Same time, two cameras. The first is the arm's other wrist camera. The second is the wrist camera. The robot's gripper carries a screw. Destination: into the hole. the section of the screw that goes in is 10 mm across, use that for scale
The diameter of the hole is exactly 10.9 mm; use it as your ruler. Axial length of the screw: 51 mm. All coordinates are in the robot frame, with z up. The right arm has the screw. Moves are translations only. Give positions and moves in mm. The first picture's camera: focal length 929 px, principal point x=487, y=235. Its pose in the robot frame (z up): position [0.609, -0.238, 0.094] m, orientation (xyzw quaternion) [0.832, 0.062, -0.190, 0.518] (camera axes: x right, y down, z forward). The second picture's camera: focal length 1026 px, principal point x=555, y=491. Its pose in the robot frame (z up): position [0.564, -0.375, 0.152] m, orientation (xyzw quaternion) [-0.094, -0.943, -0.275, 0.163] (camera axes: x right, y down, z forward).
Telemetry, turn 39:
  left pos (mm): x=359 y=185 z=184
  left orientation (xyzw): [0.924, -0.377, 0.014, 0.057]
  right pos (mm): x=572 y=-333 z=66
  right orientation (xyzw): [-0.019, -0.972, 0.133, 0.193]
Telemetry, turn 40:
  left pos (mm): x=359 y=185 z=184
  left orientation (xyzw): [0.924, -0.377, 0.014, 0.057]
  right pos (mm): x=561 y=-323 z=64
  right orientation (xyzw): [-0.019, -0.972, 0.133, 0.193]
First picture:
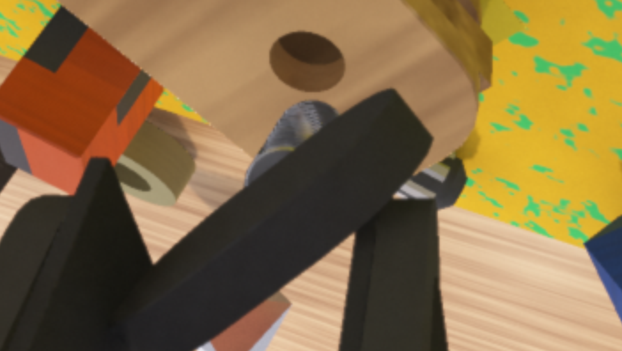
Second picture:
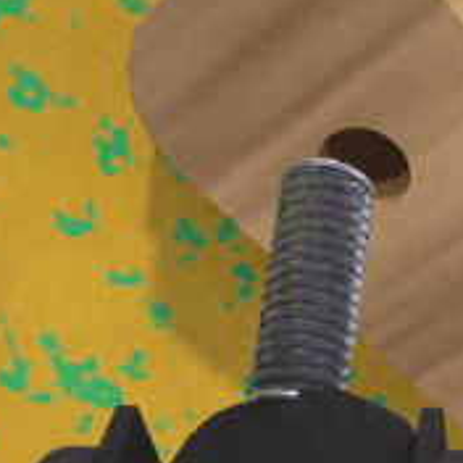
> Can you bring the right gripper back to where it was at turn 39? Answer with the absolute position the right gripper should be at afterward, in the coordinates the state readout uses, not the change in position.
x=572 y=-333 z=66
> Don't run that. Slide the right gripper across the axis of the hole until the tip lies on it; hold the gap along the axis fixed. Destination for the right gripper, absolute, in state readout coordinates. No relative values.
x=559 y=-318 z=63
